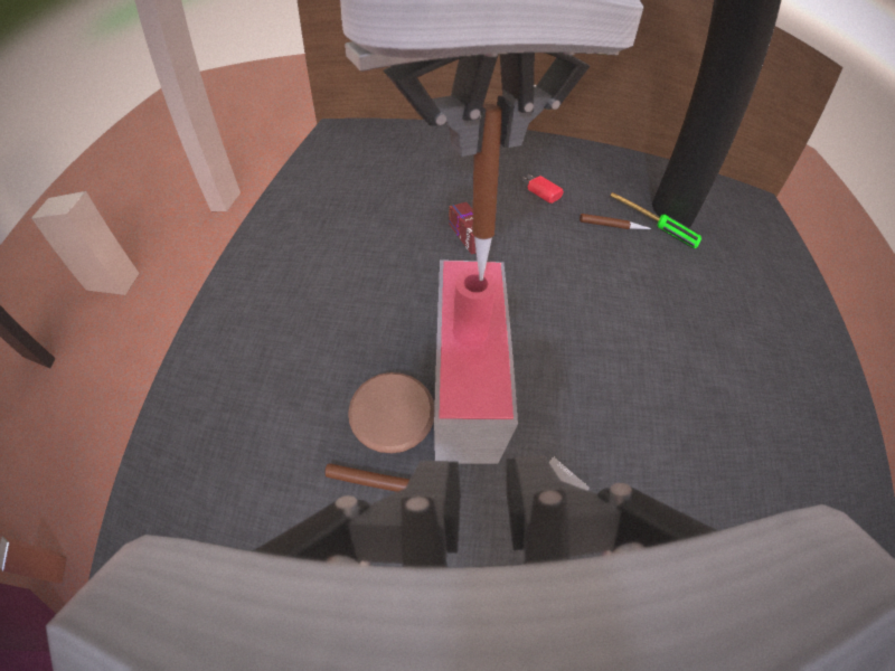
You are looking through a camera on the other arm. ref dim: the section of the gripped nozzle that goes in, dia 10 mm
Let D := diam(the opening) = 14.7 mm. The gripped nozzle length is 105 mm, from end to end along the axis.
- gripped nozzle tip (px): [481, 279]
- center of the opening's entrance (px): [475, 283]
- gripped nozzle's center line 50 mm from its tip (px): [484, 207]
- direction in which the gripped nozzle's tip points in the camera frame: [0.02, 0.65, 0.76]
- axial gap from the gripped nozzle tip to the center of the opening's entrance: 2.1 mm
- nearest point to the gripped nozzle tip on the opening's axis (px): [476, 280]
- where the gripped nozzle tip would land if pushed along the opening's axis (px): [480, 281]
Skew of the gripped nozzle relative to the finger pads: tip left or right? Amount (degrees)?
left, 1 deg
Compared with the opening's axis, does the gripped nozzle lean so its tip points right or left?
right
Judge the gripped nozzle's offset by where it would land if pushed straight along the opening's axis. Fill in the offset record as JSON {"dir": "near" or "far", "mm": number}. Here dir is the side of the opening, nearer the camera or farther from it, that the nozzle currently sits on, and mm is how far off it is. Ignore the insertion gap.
{"dir": "far", "mm": 1.7}
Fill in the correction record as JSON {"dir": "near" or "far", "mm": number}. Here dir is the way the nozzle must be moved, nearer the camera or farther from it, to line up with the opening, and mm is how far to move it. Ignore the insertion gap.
{"dir": "near", "mm": 1.7}
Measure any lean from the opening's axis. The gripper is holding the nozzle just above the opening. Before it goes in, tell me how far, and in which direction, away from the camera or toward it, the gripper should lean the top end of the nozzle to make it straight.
6 degrees, toward the camera
